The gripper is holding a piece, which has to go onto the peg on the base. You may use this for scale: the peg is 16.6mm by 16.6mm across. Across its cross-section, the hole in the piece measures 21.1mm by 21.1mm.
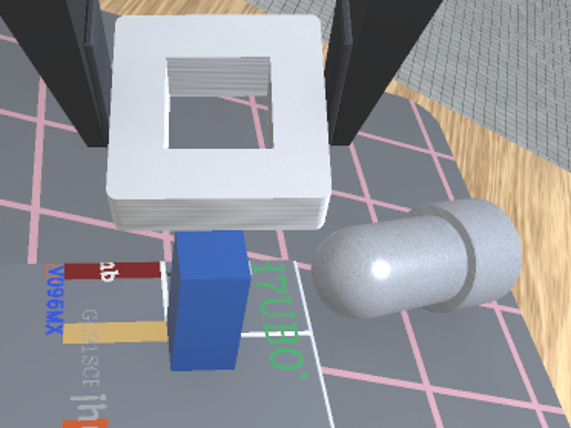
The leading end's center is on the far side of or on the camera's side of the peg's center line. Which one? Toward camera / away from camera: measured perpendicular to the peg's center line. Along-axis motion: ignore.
Camera's side
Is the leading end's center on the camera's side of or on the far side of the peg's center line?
Camera's side
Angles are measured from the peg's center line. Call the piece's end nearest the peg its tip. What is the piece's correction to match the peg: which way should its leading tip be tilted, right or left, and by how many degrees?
Left, 4 degrees
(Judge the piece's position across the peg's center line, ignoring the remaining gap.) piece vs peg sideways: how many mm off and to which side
2.0 mm, left
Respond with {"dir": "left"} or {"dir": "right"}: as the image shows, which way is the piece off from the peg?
{"dir": "left"}
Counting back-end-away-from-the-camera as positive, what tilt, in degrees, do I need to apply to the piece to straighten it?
21 degrees
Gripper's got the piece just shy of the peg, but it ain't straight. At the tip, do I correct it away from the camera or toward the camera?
Toward
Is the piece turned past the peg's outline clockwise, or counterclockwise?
clockwise
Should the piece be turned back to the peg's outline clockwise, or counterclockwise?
counterclockwise
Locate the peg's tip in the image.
(212, 252)
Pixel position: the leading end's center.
(218, 138)
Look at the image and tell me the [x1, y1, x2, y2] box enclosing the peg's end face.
[175, 227, 251, 279]
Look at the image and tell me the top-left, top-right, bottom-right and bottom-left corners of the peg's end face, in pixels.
(175, 228), (242, 227), (251, 278), (180, 279)
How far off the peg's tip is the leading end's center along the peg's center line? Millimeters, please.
37.9 mm
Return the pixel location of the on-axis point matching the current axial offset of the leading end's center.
(229, 131)
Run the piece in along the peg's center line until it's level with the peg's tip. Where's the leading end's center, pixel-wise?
(202, 260)
